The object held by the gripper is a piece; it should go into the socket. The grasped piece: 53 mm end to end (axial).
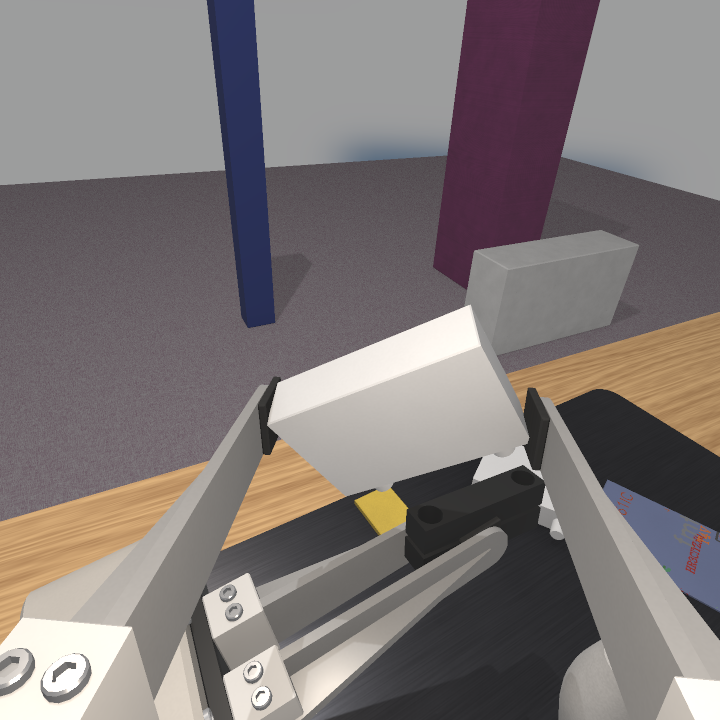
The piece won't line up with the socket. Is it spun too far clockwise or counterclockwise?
It's spun 33° too far clockwise.
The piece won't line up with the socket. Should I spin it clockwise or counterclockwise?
Spin it 33° counterclockwise.
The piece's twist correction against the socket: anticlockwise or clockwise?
The twist correction is anticlockwise.
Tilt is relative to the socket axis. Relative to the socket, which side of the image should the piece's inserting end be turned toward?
Left
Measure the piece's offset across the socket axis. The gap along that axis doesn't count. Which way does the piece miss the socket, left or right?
left
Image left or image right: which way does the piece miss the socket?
Image left
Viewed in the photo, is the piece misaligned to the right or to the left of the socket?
Left
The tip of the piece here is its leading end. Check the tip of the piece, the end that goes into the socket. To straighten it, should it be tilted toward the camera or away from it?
Toward the camera
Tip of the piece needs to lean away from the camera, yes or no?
No
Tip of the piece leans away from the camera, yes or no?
Yes
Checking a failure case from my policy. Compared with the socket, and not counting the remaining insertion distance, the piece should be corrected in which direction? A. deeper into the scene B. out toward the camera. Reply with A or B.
A
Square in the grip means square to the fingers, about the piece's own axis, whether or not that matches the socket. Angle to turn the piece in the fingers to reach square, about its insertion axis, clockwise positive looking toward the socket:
+5°
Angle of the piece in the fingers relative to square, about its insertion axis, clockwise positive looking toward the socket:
-5°
